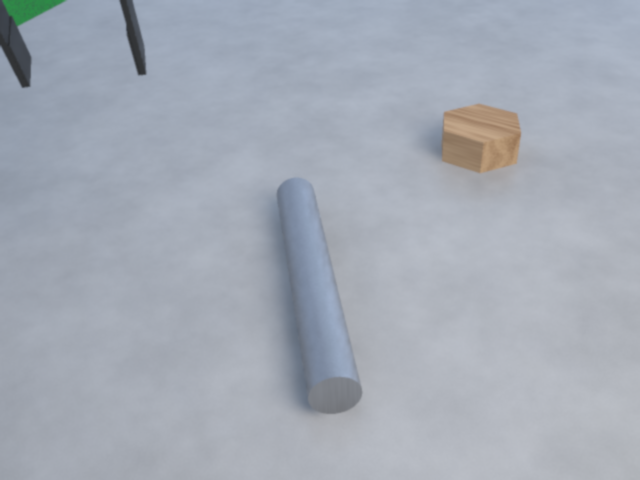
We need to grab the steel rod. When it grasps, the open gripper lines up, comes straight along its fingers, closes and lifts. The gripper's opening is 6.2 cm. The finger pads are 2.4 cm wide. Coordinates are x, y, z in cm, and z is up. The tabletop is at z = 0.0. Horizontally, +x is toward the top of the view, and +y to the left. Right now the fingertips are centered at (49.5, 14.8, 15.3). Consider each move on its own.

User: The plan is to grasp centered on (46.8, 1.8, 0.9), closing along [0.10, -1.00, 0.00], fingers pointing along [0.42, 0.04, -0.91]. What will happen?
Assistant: It's held firmly, and lifts cleanly.

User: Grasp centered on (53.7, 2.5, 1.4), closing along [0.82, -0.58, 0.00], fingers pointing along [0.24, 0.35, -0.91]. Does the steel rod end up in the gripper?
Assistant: No.

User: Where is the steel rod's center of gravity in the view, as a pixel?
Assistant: (311, 276)
